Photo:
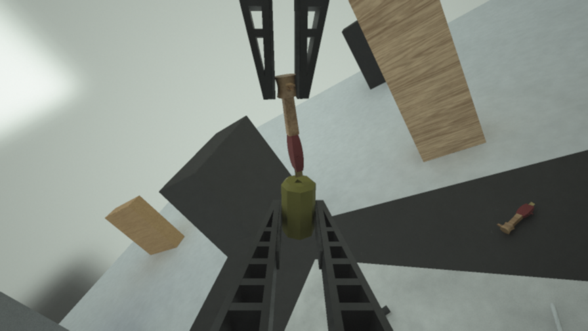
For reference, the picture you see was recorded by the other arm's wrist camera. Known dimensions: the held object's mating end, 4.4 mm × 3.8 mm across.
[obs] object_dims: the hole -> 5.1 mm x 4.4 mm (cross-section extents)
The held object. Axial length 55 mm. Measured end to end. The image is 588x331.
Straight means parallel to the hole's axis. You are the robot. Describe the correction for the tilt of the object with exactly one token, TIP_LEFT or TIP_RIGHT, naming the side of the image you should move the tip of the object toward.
TIP_LEFT

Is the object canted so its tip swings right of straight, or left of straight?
Right

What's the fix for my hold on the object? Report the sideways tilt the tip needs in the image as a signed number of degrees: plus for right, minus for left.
-7°
